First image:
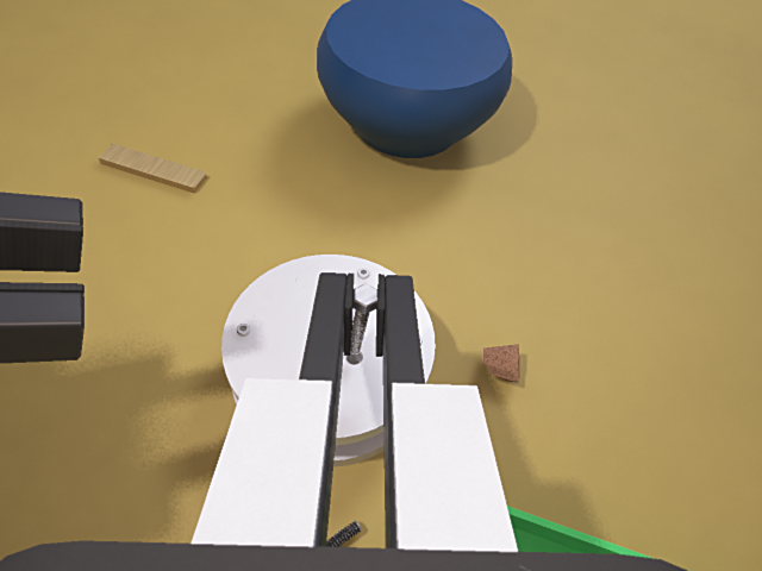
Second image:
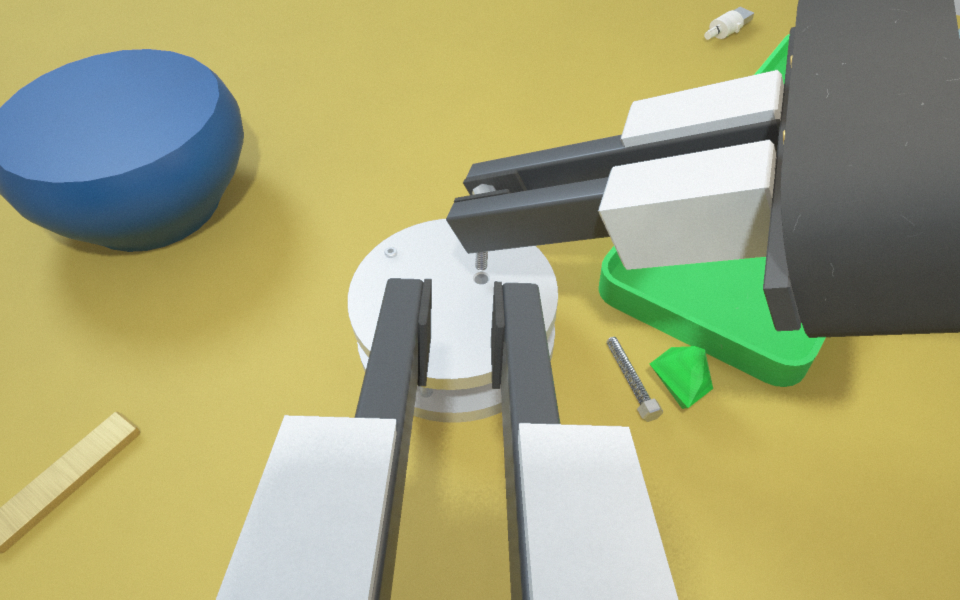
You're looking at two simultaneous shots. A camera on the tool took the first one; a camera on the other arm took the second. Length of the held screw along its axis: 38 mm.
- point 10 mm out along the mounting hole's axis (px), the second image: [480, 260]
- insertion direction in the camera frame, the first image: [-0.07, 0.59, 0.80]
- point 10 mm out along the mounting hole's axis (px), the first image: [354, 343]
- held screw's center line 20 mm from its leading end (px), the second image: [483, 228]
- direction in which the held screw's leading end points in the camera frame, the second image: [-0.04, 0.68, 0.73]
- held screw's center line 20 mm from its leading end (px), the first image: [360, 322]
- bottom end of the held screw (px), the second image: [481, 267]
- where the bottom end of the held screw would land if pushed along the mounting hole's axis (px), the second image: [481, 278]
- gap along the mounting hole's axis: 0.63 cm
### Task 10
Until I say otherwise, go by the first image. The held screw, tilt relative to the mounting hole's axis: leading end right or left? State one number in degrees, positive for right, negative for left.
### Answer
-4
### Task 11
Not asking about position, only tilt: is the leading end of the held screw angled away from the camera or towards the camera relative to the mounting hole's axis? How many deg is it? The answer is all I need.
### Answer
3° away
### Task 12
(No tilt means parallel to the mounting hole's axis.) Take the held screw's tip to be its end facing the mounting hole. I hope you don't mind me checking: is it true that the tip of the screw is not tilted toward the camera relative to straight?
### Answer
Yes
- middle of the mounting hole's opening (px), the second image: [481, 278]
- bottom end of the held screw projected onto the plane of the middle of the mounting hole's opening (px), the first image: [353, 357]
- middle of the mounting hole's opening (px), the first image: [353, 357]
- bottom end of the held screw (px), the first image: [354, 348]
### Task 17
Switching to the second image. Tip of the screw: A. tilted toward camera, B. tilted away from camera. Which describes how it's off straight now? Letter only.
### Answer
A
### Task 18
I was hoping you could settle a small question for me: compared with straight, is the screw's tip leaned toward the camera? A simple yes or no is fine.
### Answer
Yes
